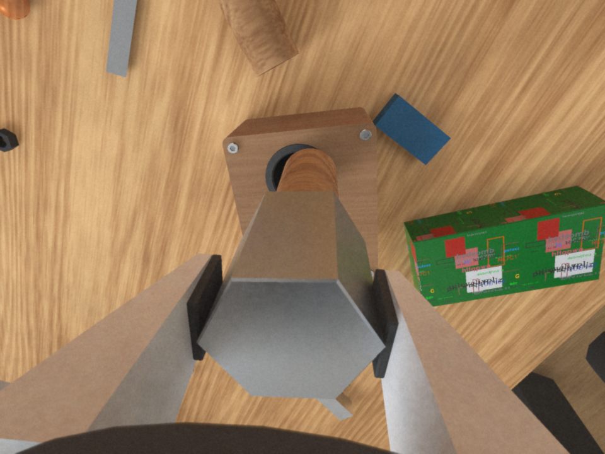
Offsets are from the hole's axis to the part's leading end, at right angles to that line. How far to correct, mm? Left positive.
5 mm

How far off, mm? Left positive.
-5 mm

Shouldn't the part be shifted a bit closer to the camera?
No
